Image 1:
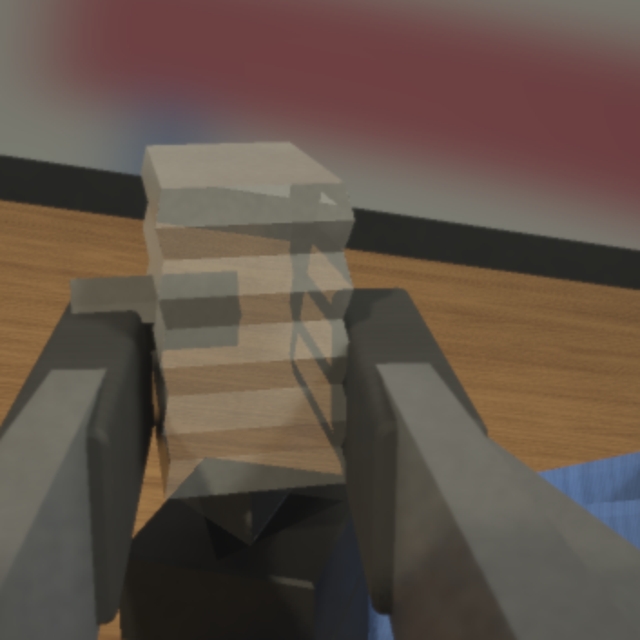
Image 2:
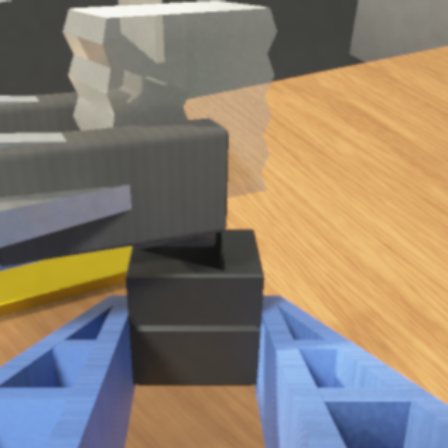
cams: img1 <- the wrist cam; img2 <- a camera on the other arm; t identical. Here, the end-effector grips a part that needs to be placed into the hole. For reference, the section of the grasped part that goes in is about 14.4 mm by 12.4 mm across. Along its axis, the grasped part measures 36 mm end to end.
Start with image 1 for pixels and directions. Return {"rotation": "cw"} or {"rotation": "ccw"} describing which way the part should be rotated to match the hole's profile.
{"rotation": "cw"}

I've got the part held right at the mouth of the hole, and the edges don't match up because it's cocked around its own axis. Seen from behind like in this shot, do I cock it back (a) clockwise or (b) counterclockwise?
a

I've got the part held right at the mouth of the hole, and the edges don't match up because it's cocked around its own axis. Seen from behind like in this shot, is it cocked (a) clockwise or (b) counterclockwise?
b

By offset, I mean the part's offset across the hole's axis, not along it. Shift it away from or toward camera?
Away

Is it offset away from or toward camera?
Toward

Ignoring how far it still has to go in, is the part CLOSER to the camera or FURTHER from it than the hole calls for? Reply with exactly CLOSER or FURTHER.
CLOSER

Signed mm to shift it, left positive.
-1 mm

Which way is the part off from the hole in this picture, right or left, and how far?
Left, 1 mm

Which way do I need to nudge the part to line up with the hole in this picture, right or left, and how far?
Right, 1 mm
